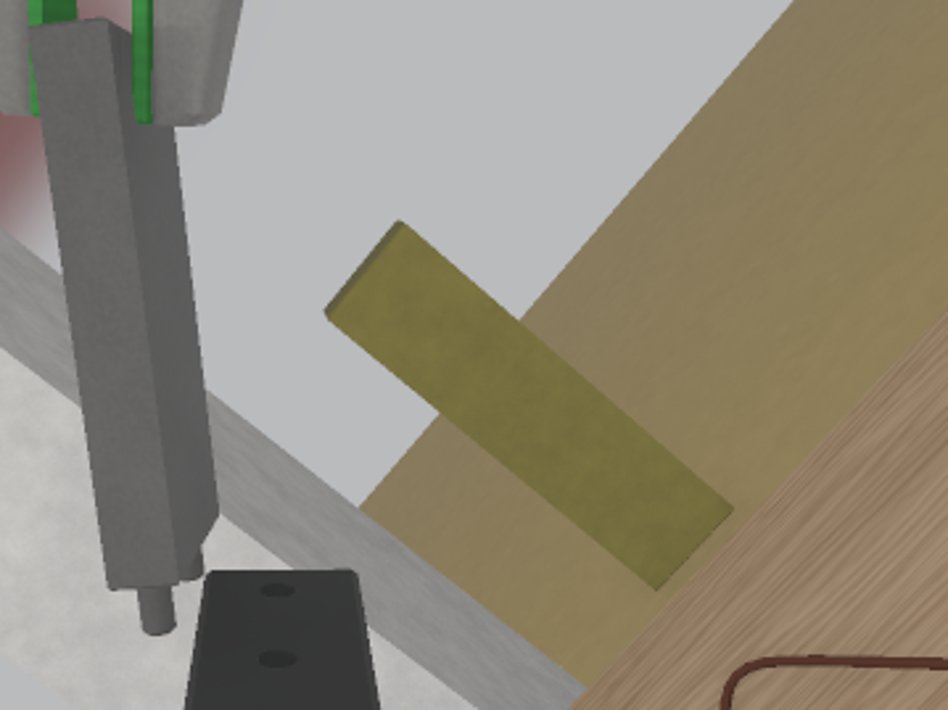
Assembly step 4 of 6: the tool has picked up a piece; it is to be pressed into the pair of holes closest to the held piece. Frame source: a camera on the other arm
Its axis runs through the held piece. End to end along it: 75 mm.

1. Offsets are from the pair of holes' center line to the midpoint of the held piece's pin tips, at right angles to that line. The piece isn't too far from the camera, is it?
Yes, it is.
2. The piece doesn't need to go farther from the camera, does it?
No, it doesn't.
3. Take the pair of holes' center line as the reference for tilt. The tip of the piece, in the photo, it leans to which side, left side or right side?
right
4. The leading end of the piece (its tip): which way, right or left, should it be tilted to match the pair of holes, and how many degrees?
Left, 5°
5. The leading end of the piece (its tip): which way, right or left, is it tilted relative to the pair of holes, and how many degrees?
Right, 5°
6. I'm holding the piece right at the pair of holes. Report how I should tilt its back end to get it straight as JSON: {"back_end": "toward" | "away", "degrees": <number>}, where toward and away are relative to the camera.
{"back_end": "toward", "degrees": 5}
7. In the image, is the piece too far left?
Yes
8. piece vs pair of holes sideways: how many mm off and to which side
14 mm, left
